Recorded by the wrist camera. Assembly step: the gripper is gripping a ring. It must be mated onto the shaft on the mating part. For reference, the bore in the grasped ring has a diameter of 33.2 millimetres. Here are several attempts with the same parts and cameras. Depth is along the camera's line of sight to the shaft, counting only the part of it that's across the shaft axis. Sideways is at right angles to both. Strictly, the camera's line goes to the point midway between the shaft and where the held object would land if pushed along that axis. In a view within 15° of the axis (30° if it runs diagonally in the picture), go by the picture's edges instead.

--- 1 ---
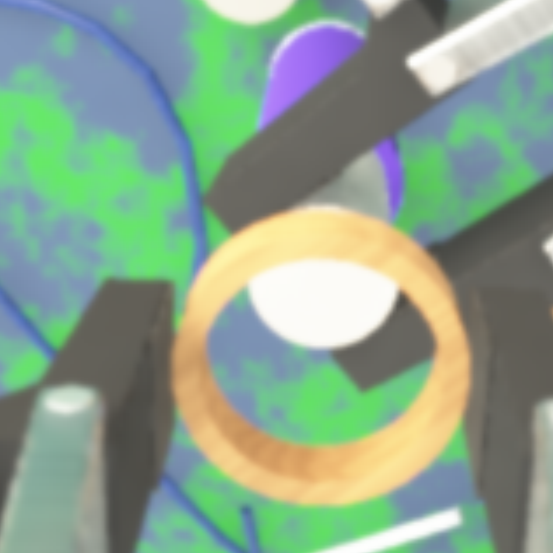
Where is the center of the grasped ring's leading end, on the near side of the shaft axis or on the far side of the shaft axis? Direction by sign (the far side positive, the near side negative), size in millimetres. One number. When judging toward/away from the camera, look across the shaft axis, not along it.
0.0
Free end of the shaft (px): [323, 278]
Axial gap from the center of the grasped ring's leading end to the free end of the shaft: 26.9 mm

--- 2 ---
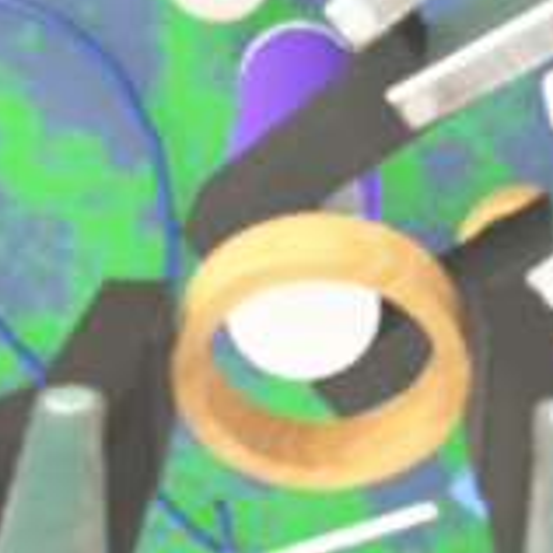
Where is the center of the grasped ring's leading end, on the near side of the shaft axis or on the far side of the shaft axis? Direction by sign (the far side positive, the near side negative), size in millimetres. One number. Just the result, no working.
-5.9
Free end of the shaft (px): [302, 310]
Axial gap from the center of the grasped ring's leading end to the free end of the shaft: 21.9 mm

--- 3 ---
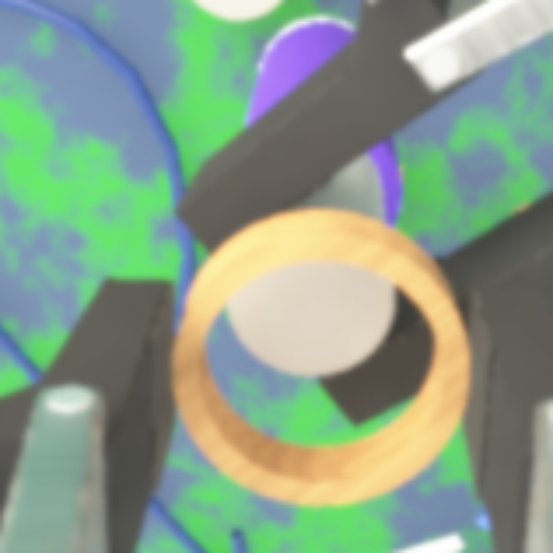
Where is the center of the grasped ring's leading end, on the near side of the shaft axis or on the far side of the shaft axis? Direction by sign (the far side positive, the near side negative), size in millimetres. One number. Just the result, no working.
5.6
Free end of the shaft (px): [310, 299]
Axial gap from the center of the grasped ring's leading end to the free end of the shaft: 3.4 mm

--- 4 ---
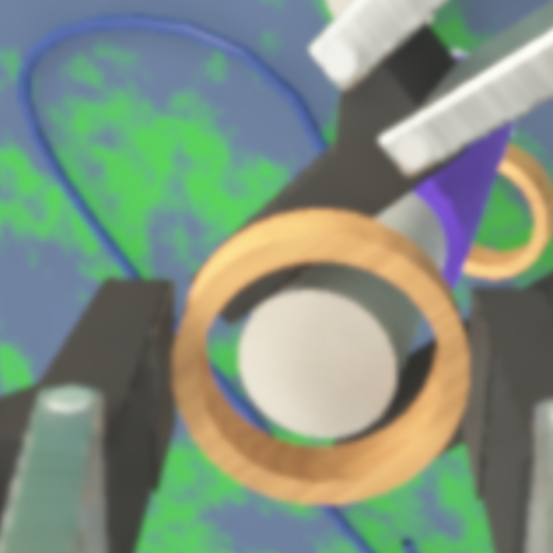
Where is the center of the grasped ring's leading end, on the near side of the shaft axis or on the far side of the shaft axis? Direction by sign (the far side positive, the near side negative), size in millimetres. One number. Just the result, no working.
-6.8
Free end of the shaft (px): [316, 365]
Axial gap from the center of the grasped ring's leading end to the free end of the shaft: 5.9 mm

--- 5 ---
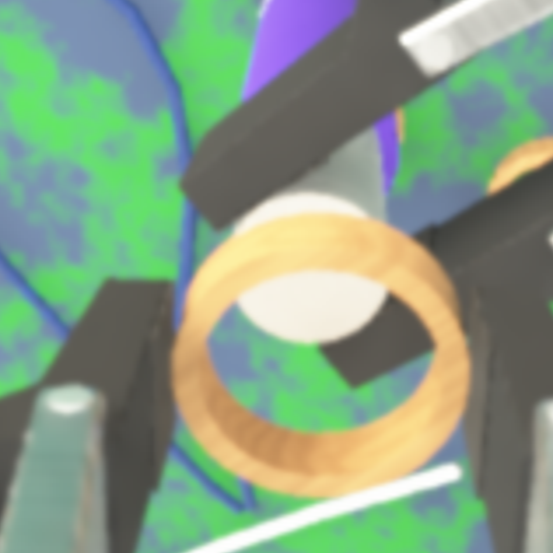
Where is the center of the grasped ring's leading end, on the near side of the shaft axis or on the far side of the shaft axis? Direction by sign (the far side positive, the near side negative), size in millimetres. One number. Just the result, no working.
5.2
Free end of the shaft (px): [309, 270]
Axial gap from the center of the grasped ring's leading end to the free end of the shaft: 12.1 mm

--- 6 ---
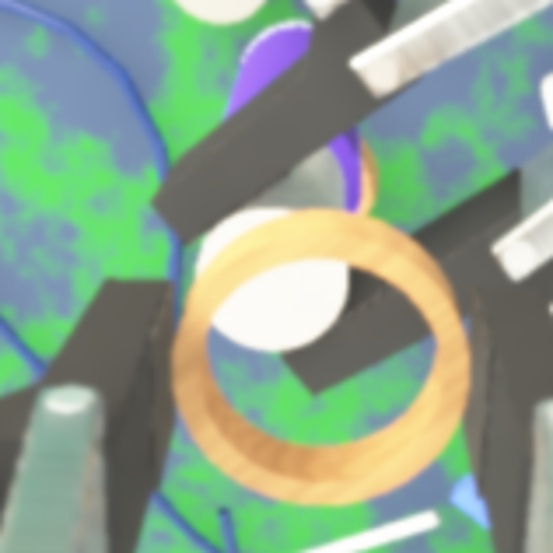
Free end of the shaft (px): [271, 280]
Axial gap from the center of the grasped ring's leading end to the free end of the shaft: 25.5 mm

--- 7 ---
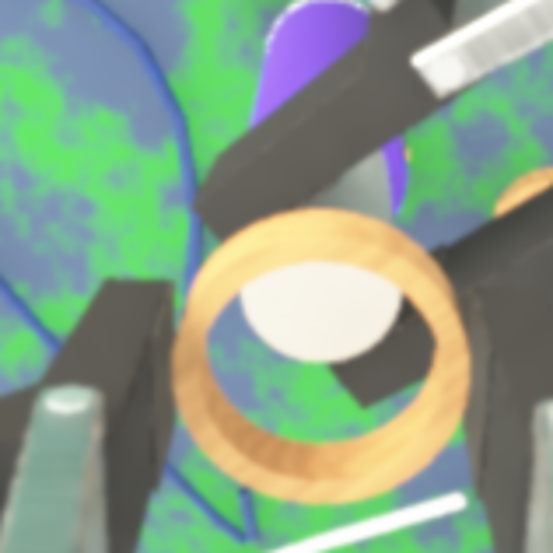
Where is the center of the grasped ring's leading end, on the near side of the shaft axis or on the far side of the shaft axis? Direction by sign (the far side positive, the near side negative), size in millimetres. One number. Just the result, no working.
2.8
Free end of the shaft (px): [321, 289]
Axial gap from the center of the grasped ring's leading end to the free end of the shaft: 12.8 mm

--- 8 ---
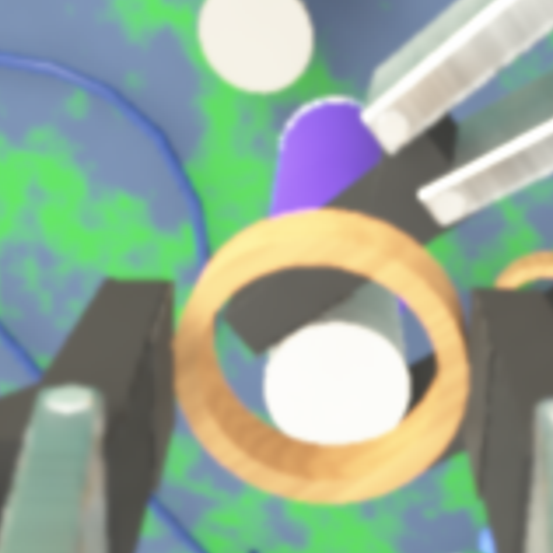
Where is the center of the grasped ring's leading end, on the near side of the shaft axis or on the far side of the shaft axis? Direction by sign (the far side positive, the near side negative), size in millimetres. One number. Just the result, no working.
-21.3
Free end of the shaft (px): [337, 389]
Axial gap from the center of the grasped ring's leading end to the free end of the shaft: 28.9 mm
